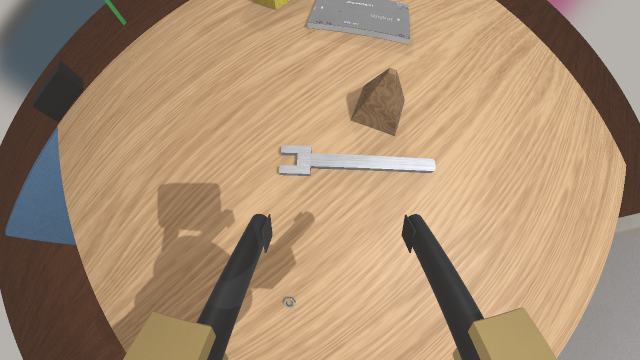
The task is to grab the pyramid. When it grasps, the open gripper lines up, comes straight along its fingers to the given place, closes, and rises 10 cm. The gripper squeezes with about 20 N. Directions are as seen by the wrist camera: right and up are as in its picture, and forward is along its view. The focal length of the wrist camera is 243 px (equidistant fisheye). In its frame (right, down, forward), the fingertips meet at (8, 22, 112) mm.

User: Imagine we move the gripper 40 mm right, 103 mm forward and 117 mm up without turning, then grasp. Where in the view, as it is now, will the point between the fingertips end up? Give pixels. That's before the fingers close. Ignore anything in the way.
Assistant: (371, 79)

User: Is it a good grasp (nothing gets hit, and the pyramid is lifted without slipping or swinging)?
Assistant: Yes.

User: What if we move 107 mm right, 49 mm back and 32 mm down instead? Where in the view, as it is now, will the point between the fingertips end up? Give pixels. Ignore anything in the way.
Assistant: (564, 293)
